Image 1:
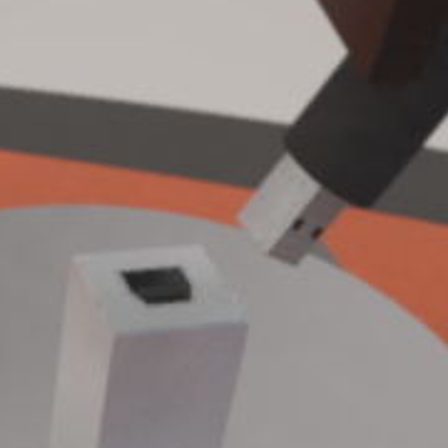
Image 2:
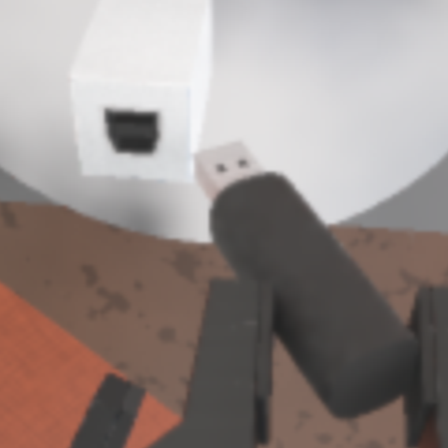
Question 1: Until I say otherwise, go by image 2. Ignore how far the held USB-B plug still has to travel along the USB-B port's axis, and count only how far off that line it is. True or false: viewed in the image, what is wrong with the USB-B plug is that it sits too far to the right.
True

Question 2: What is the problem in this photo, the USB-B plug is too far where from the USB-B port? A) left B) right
B

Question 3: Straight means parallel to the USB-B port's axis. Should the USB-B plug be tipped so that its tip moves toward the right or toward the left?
Its tip should move toward the right.

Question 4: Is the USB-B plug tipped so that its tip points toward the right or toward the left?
Its tip points toward the left.

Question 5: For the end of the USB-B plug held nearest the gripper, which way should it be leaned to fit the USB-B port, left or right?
left
